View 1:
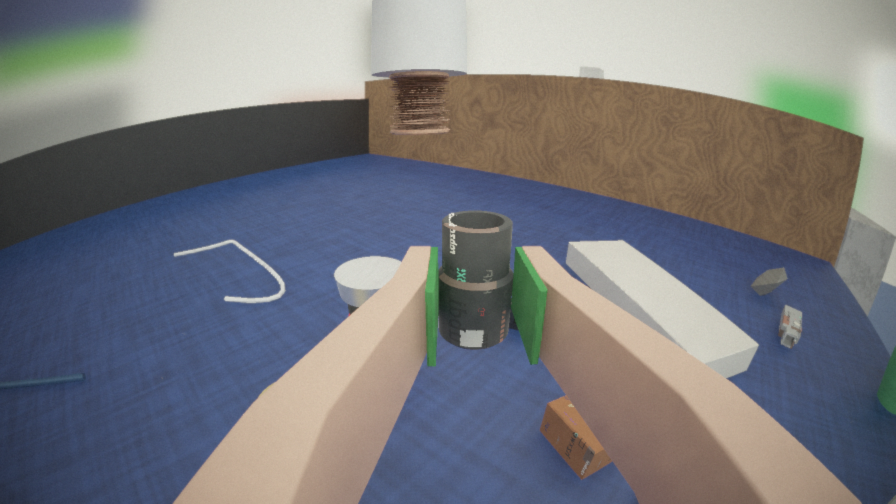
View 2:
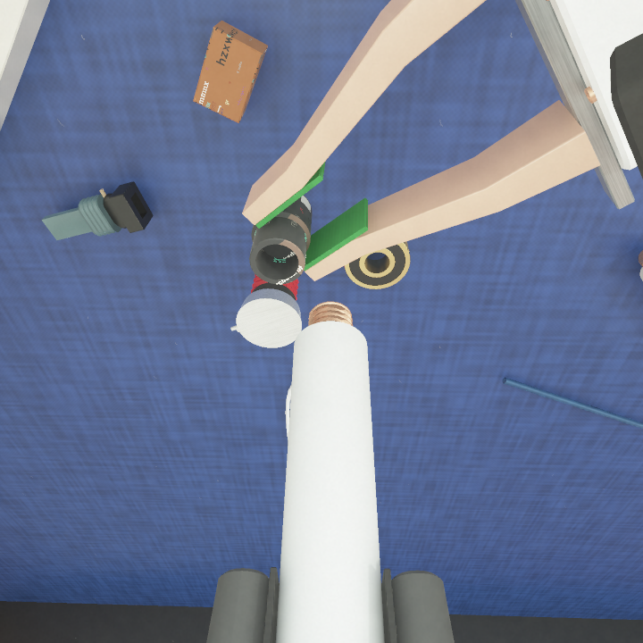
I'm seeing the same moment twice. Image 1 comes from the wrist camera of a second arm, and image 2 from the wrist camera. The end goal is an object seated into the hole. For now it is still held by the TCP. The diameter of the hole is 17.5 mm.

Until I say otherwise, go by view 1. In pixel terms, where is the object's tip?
(419, 132)

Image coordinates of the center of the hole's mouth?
(477, 220)

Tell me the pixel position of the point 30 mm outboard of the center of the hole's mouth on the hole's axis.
(479, 125)

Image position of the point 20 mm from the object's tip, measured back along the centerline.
(419, 58)

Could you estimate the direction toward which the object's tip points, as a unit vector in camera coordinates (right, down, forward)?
[0.00, 0.92, 0.39]

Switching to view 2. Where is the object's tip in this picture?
(330, 316)

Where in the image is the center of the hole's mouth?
(277, 262)

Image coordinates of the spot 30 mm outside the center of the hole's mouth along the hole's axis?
(269, 311)

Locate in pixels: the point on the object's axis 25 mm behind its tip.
(330, 368)

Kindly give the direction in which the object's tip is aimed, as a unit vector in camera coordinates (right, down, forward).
[0.02, -0.67, 0.74]

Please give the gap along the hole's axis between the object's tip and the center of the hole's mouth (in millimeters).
28.6 mm

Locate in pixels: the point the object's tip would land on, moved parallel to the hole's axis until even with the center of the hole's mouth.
(330, 270)

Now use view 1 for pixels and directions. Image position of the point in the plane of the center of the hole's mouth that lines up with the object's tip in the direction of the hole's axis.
(421, 235)

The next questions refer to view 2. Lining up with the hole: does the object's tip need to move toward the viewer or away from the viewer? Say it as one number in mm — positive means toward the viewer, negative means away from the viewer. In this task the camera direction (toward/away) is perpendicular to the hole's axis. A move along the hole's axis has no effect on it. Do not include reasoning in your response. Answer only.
1.6

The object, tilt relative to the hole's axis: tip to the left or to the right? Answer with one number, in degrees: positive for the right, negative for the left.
0

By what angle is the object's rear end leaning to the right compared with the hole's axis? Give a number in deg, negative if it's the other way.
0
